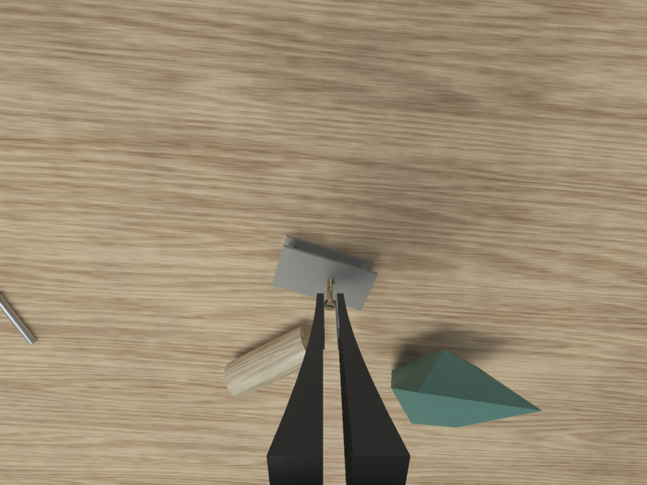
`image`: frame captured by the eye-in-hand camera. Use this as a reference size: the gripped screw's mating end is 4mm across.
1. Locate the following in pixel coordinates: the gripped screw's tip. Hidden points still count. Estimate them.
(329, 280)

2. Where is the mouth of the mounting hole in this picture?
(331, 282)

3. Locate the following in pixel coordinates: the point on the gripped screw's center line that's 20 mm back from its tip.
(329, 296)

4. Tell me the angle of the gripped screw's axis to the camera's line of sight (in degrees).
32.7

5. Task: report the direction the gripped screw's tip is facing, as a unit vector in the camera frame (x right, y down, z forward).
[0.01, -0.43, 0.90]

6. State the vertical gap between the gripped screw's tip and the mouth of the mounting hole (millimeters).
1.7

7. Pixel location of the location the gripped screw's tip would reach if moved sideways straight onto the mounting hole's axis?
(331, 283)

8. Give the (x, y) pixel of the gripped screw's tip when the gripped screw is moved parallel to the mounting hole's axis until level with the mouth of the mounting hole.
(329, 279)

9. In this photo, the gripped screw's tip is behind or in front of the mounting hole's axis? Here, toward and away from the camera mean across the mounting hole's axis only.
in front

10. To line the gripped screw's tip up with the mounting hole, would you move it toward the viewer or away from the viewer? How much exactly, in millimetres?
2.4 mm away

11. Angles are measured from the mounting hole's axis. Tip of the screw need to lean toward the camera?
No

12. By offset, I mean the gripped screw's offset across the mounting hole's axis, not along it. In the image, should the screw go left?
No

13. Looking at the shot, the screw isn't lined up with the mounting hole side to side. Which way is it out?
Left
